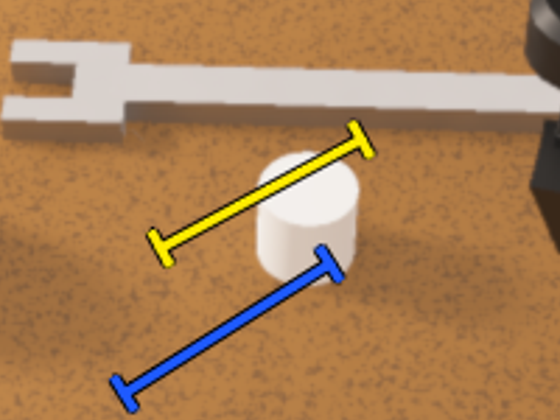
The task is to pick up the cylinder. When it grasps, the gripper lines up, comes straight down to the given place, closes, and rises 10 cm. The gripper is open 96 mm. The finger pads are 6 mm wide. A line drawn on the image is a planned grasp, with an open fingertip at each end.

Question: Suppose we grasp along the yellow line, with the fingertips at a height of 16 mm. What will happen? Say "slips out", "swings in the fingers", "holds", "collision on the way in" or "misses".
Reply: slips out
